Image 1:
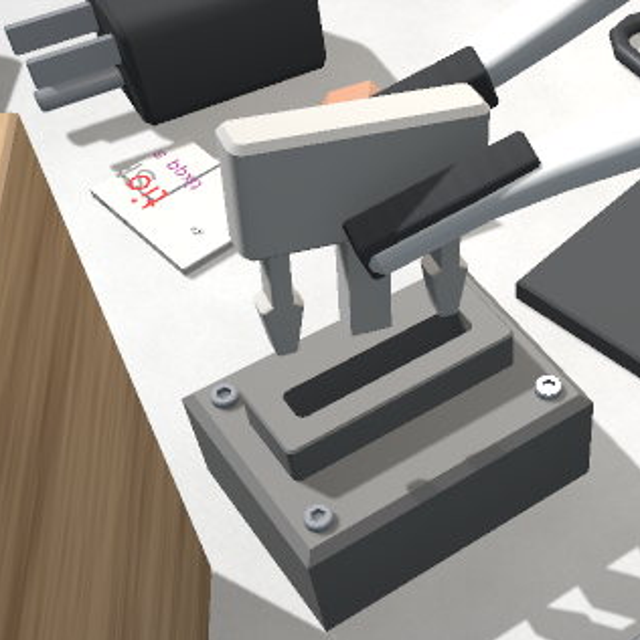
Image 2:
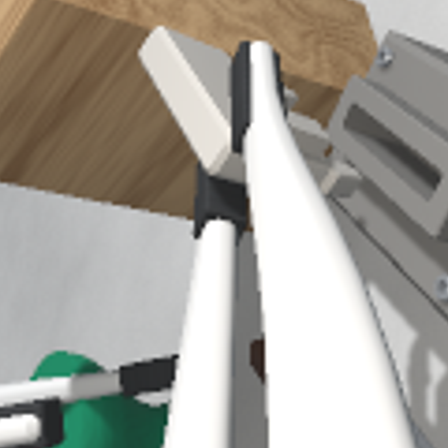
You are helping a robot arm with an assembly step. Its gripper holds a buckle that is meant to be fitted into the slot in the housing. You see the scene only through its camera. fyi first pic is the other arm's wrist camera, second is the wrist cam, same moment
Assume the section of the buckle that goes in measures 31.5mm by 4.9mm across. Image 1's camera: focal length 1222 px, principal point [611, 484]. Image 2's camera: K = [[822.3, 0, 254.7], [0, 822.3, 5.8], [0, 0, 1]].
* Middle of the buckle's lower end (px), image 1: [365, 324]
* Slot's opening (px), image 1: [380, 360]
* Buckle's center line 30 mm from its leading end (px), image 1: [358, 146]
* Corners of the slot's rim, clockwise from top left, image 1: [279, 394], [454, 304], [475, 327], [299, 420]
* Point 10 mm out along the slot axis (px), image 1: [373, 318]
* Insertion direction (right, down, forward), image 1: [-0.06, 0.56, 0.83]
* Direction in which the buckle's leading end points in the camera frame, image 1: [-0.11, 0.69, 0.72]
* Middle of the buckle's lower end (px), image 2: [318, 141]
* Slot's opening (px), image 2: [387, 147]
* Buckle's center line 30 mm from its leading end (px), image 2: [200, 100]
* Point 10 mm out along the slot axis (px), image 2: [348, 136]
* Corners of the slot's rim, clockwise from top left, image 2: [352, 100], [444, 173], [429, 203], [340, 126]
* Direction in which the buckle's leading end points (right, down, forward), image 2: [0.72, 0.33, 0.61]
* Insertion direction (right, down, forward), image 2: [0.83, 0.30, 0.48]
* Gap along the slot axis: 13.8 mm
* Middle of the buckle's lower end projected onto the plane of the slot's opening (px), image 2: [372, 155]
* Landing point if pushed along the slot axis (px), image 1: [374, 382]

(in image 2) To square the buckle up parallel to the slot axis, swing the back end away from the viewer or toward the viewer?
Away

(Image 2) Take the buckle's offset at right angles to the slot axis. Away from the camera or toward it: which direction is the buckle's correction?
Toward the camera.

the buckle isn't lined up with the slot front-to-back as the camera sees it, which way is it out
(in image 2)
back, away from the camera

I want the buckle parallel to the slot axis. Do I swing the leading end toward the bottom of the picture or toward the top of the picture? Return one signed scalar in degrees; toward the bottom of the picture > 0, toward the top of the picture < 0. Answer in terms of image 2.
-3

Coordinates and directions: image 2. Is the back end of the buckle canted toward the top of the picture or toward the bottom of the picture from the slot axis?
Up

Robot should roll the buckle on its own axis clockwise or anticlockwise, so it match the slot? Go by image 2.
anticlockwise

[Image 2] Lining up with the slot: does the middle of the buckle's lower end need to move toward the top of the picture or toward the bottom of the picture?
Up
